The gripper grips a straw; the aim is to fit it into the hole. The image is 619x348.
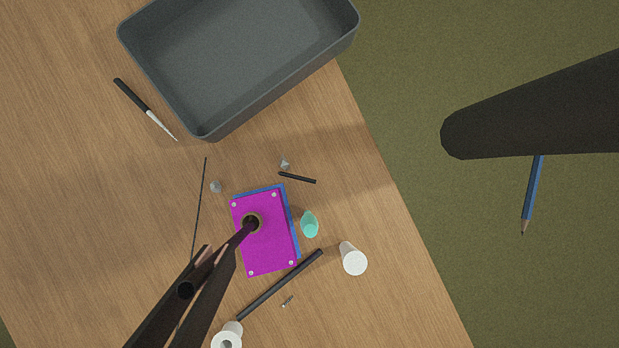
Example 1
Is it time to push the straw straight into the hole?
Yes. It's lined up and straight, so push it straight in.
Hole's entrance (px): (250, 223)
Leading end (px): (252, 224)
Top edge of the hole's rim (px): (250, 214)
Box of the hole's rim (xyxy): [242, 214, 259, 231]
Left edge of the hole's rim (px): (242, 223)
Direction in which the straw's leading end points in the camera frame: [-0.04, 0.01, 1.00]
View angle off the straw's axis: 17°

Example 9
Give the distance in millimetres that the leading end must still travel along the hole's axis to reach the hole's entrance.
Unclear from this far: about 0 to 5 mm. A closer look would settle it.
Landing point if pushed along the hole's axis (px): (252, 224)
